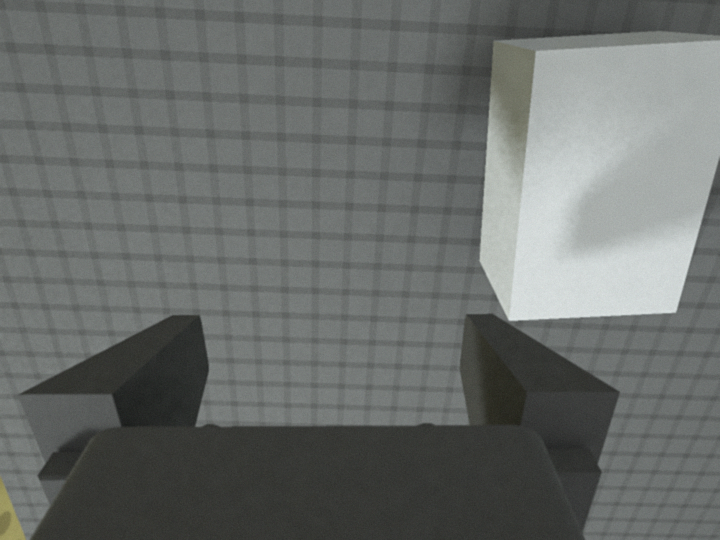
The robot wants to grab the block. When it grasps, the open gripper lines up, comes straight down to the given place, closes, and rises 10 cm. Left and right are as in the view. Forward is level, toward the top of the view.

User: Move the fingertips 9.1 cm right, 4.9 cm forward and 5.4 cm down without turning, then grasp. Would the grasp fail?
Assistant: Yes.
